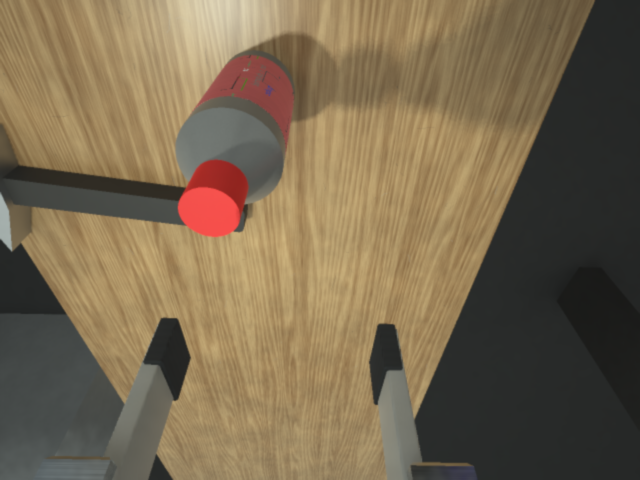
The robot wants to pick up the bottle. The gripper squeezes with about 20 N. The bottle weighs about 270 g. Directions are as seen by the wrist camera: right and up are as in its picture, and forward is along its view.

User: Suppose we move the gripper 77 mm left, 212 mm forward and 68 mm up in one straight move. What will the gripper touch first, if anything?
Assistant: The bottle

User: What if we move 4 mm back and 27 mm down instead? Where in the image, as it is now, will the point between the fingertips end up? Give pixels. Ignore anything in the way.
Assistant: (278, 421)

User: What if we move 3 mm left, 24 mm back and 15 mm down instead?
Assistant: (261, 414)
